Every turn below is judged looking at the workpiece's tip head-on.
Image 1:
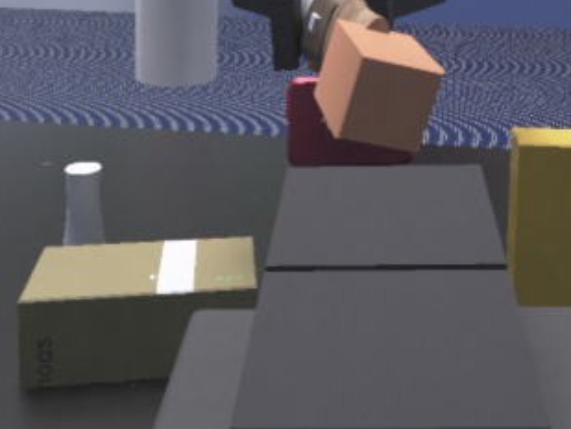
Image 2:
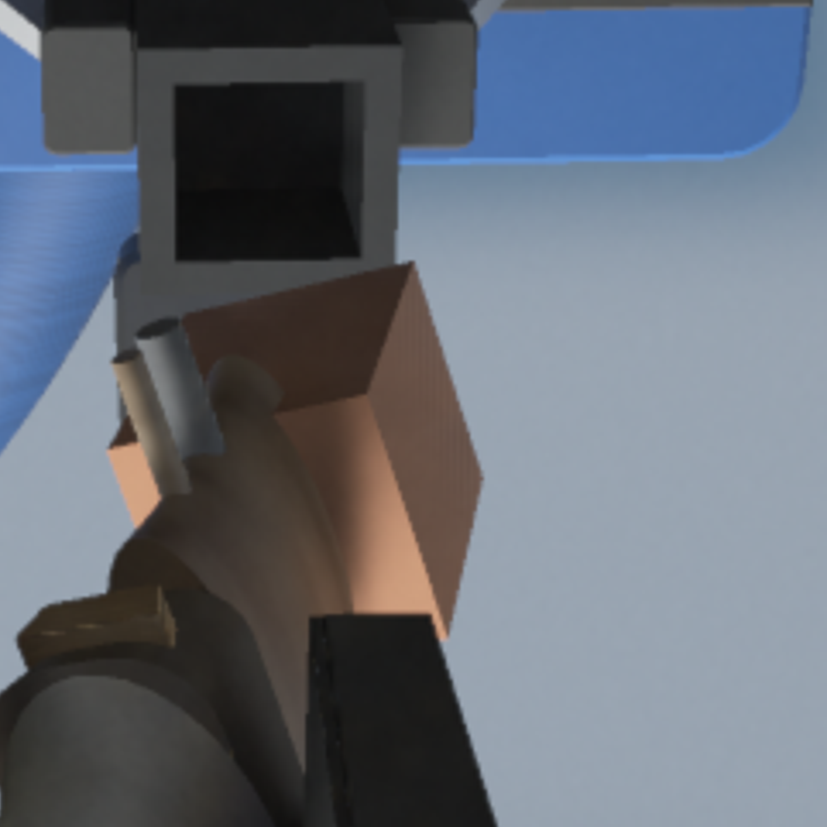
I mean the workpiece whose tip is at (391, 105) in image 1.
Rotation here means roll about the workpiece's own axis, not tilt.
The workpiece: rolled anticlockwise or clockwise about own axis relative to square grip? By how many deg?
Clockwise, 19 degrees
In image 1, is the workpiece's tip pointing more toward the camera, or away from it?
Toward
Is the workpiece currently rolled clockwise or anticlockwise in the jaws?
Clockwise
